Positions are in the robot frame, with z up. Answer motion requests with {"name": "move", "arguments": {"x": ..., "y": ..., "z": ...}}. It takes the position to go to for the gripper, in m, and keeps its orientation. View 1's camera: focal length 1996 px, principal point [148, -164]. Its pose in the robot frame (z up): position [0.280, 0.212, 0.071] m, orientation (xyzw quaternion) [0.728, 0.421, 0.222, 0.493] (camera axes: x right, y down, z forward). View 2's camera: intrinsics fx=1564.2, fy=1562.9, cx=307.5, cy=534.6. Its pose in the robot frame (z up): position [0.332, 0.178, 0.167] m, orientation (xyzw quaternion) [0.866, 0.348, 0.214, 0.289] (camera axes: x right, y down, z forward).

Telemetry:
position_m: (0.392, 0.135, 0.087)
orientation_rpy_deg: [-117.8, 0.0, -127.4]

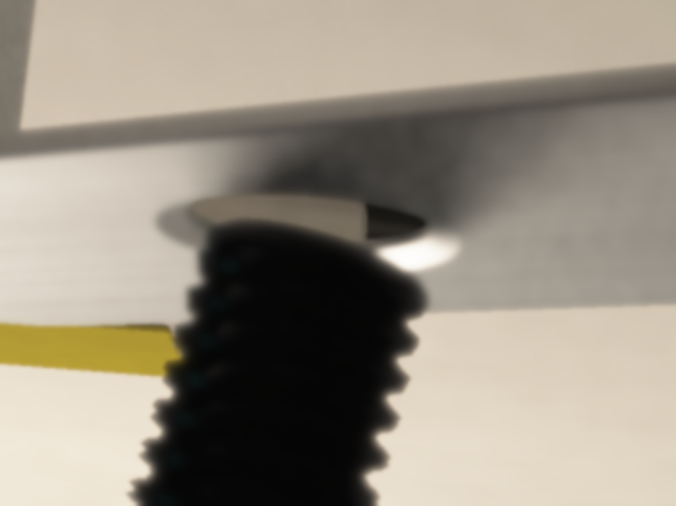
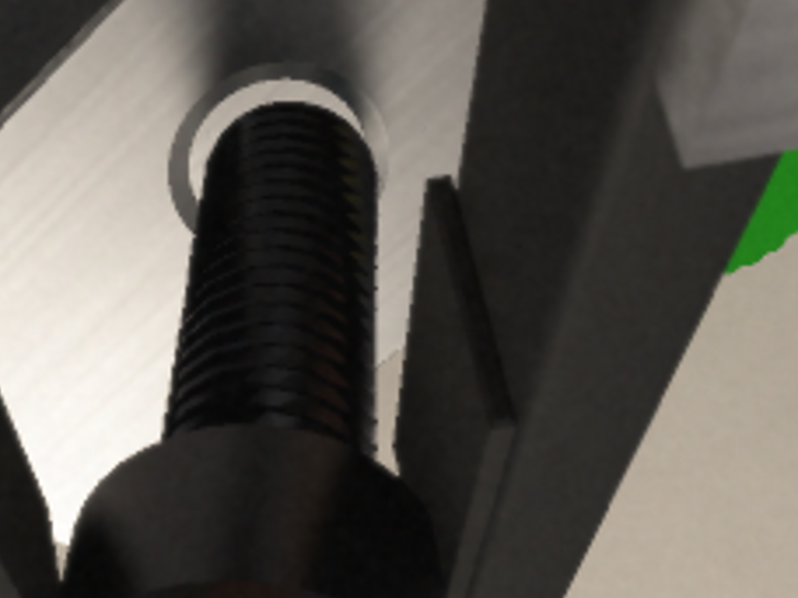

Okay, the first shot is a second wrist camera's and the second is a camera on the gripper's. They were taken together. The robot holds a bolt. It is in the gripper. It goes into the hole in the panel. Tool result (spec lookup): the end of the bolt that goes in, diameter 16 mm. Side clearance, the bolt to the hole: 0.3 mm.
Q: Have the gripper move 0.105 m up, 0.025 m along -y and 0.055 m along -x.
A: {"name": "move", "arguments": {"x": 0.337, "y": 0.110, "z": 0.192}}
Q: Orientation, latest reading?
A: [-117.8, 0.0, -127.4]
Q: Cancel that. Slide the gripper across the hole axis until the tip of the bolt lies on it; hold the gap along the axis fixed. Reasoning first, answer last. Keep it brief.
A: Now at (0.392, 0.135, 0.087)
Move by (-0.001, -0.001, 0.000)
x: 0.392 - 0.001 = 0.391
y: 0.135 - 0.001 = 0.134
z: 0.087 + 0.000 = 0.087
Final answer: {"name": "move", "arguments": {"x": 0.391, "y": 0.134, "z": 0.087}}
